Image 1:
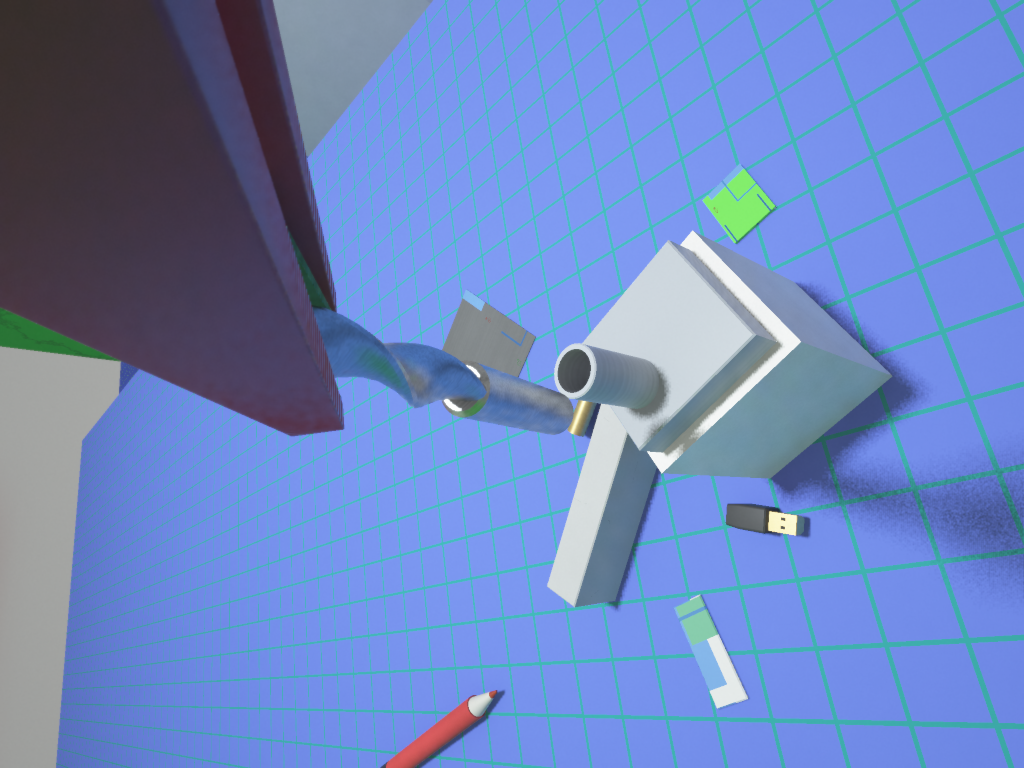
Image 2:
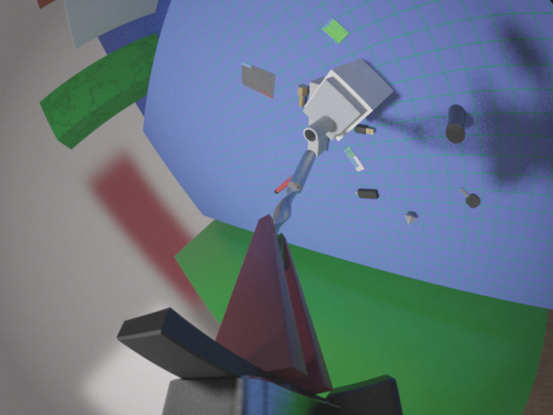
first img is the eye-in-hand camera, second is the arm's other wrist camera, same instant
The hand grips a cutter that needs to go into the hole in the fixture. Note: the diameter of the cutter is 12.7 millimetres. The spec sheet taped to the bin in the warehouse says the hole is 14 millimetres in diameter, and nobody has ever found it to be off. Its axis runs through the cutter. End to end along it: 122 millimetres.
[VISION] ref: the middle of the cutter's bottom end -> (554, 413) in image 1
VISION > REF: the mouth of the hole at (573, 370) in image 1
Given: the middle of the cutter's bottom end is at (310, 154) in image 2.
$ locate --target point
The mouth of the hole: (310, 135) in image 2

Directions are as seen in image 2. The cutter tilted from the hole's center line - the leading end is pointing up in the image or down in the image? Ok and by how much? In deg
up, 11.9 degrees
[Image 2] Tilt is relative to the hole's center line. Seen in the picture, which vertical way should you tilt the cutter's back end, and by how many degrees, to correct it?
Up, 11.9°
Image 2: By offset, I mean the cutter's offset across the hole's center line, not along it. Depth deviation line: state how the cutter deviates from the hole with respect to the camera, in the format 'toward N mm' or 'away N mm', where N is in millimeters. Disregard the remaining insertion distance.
away 5 mm
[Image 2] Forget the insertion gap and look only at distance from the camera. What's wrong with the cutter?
Too far from the camera.
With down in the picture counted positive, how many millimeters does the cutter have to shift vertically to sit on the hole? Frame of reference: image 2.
-15 mm
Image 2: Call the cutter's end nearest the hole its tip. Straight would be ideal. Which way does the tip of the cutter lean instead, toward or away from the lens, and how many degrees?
Away from the lens, 18.3°
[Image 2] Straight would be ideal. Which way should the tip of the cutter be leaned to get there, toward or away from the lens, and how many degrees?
Toward the lens, 18.3°
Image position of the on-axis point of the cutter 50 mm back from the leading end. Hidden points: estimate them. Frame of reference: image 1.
(472, 390)
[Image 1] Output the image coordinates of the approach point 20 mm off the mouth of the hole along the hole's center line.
(528, 361)
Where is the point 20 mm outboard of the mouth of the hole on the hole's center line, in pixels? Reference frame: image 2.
(298, 144)
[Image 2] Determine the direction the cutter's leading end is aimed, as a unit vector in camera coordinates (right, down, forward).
[0.36, -0.70, 0.62]
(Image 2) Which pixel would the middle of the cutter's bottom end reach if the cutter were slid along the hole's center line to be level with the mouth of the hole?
(317, 148)
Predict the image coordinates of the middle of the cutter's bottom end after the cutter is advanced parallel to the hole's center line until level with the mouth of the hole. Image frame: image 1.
(583, 417)
